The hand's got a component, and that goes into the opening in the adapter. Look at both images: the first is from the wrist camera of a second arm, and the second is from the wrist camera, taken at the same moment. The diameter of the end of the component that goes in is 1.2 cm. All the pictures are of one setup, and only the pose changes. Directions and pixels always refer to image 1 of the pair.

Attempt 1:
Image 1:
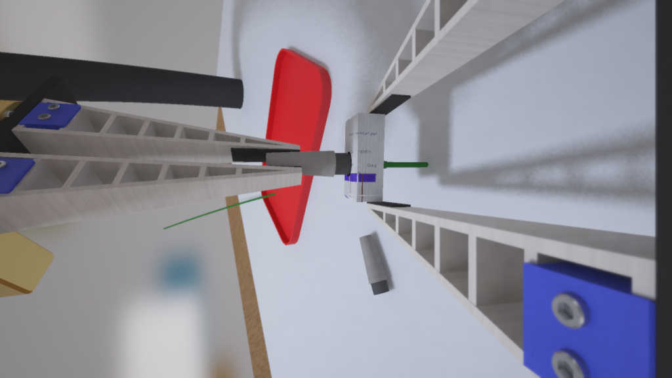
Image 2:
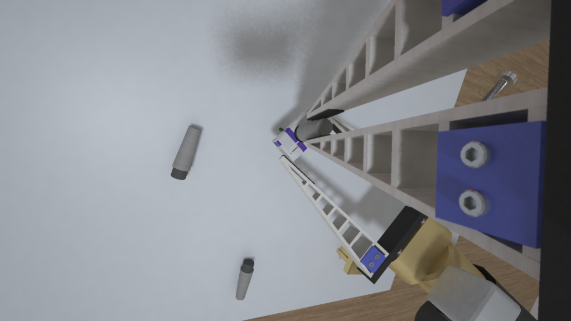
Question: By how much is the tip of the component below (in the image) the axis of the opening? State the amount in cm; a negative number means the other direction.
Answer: 0.00
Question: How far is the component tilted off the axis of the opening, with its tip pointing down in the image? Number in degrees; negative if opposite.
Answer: 0
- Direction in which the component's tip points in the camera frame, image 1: [0.98, 0.00, 0.21]

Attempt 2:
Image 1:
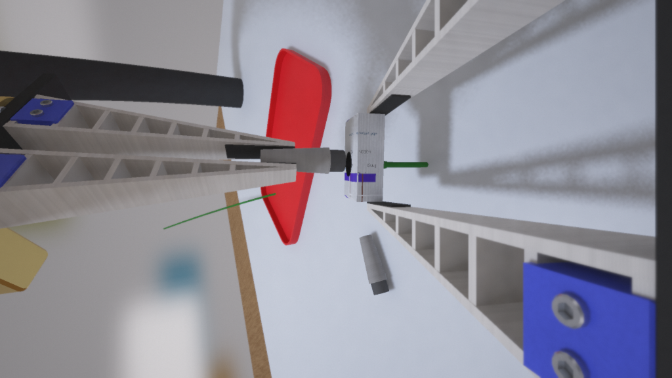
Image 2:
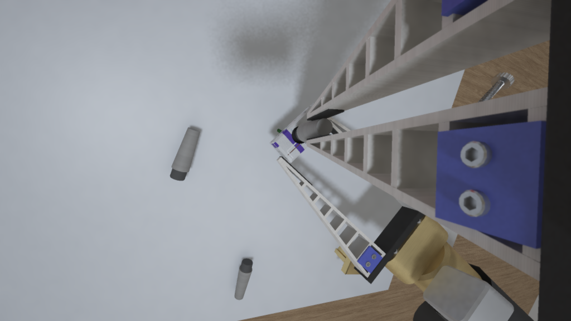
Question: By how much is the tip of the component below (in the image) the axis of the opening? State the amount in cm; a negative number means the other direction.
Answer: -0.16
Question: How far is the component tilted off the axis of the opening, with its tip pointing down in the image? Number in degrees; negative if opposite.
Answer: 0
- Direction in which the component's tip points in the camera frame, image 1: [0.98, 0.00, 0.21]

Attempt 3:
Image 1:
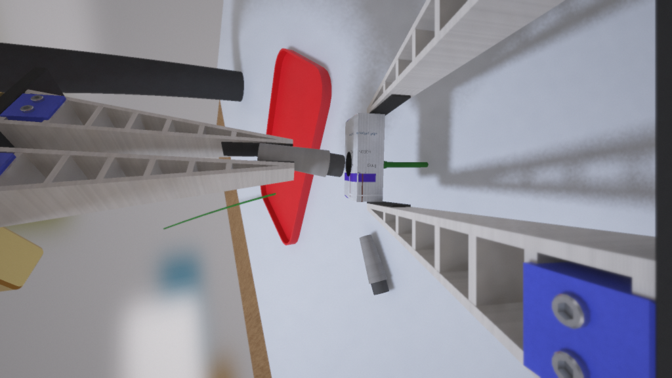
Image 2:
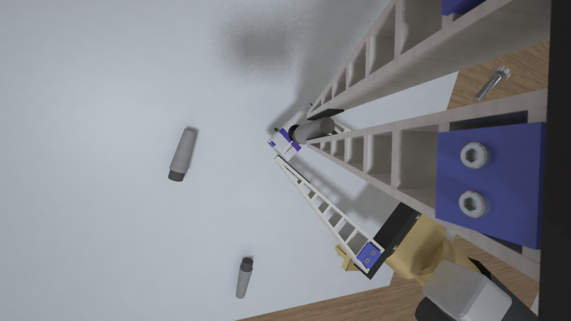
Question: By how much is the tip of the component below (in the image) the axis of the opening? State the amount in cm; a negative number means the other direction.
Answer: +0.12
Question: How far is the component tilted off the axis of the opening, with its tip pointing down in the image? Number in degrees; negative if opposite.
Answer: +8
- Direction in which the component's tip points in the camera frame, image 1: [0.96, 0.13, 0.23]
